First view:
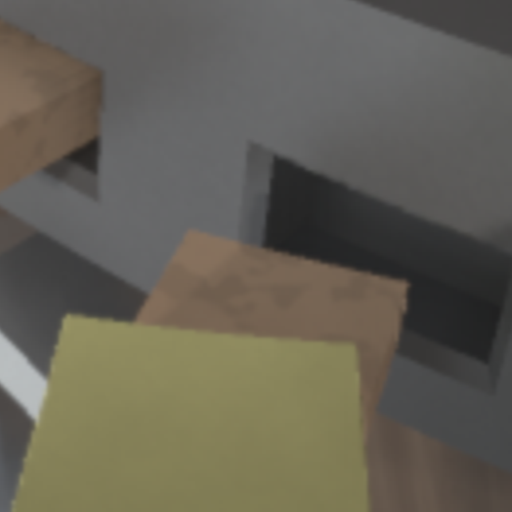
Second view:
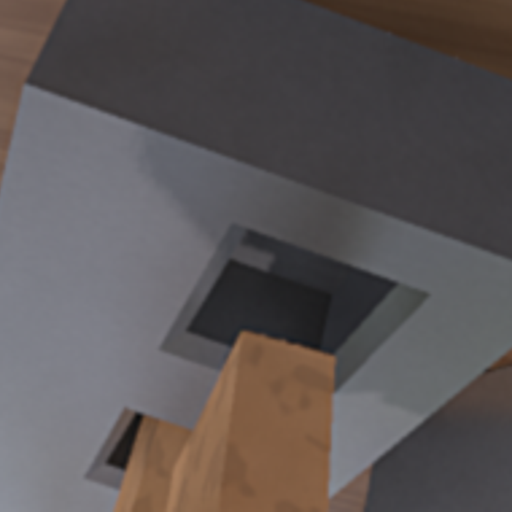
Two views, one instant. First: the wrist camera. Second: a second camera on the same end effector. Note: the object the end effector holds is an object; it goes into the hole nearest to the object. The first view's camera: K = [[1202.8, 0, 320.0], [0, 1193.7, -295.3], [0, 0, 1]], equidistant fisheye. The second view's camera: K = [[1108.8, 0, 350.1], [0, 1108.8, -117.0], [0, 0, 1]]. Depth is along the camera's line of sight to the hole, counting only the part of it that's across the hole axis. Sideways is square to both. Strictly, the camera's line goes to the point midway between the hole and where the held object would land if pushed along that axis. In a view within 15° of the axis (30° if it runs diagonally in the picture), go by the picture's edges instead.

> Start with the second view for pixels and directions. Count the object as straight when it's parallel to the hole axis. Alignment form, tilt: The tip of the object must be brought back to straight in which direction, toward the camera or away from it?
The tip must be brought back 16° toward the camera.
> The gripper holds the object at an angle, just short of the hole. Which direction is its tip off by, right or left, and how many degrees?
Left, 7 degrees
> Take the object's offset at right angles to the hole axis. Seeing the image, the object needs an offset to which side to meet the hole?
The right
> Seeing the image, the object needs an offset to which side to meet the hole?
The right
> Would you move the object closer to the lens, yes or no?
Yes
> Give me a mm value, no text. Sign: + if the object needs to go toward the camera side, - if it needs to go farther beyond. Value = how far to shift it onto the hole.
3.4
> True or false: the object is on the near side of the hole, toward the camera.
False
